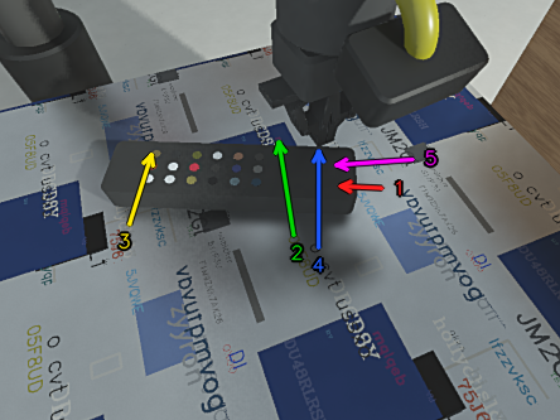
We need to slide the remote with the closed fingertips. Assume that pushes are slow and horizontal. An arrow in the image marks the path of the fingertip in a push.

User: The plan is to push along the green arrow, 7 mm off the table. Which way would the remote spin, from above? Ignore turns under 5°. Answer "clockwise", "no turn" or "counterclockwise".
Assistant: counterclockwise

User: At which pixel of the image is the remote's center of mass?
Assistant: (233, 176)

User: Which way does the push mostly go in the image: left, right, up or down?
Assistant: up

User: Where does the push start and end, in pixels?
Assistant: From (293, 235) to (278, 142)
